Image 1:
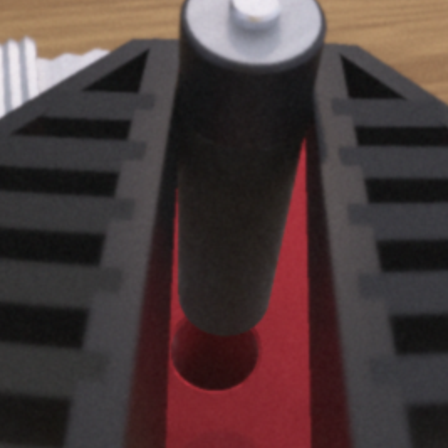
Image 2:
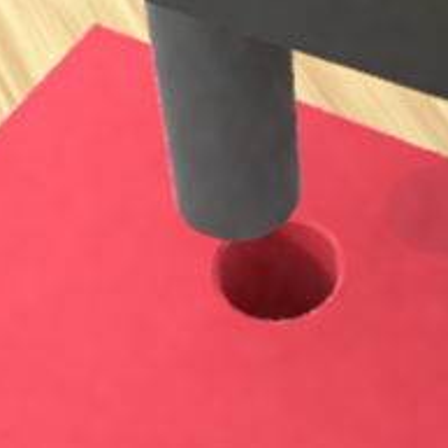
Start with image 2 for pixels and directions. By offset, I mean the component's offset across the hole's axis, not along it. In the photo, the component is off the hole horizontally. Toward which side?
The left side
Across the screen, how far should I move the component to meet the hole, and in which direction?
2.7 mm to the right
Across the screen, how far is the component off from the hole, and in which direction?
2.7 mm to the left
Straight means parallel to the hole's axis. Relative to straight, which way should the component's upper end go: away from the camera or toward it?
Its upper end should go toward the camera.
